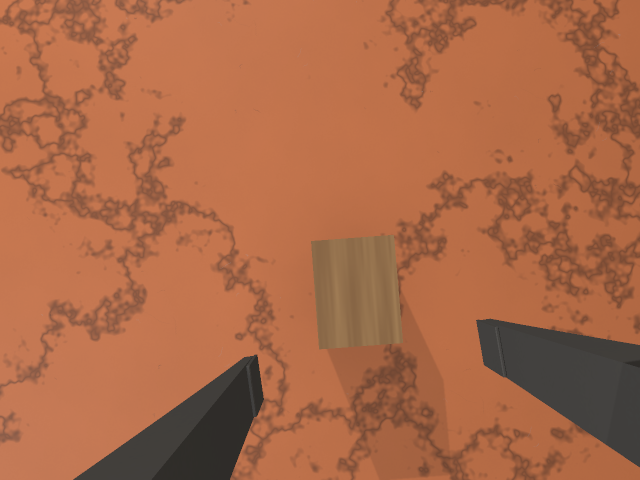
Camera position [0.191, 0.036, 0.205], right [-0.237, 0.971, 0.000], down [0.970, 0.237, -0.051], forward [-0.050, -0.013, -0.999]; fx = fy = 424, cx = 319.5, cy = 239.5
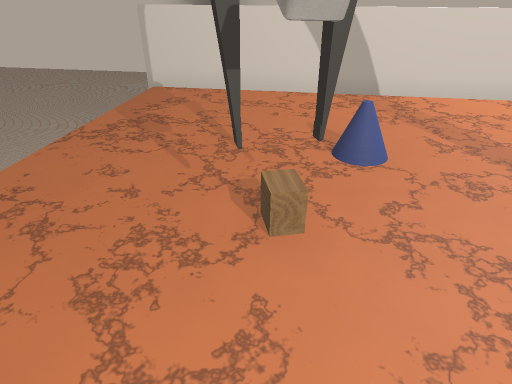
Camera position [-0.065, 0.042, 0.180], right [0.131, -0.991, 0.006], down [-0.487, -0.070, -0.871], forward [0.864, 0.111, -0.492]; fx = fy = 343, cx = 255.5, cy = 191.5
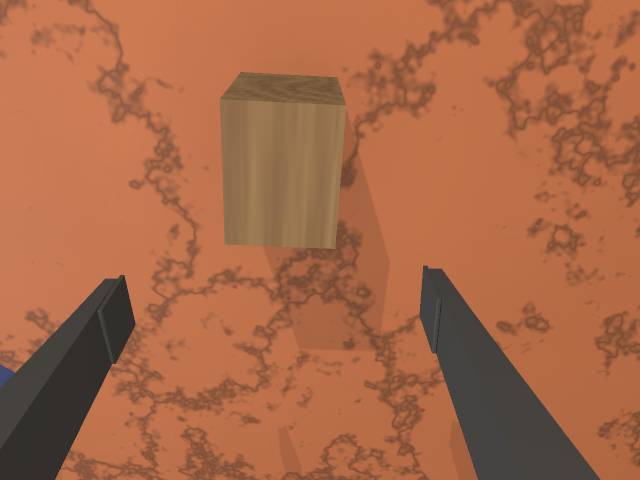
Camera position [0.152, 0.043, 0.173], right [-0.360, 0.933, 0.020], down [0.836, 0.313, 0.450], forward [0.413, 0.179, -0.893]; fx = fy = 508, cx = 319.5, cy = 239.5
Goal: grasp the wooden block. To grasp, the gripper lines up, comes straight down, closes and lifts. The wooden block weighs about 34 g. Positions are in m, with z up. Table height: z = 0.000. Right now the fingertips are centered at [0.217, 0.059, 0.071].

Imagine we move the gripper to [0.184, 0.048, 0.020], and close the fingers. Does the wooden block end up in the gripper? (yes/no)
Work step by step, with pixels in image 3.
Open fingertips: [170, 106] and [403, 99]
Their height above the table: 0.020 m
Way in: clear.
The fingers overlap it by 0.023 m from their tips.
Width at the pads: 0.032 m
Once gripped, the pads press on it head-on.
Weight: about 34 g
Center of mass: [285, 155], 0.017 m horizontally from the middle of where it's gripped
The pads can hold that.
Answer: yes

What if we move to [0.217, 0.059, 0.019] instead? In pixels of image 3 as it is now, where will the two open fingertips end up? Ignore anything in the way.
[180, 211] and [389, 205]

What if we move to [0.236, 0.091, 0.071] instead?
[238, 393] and [498, 384]
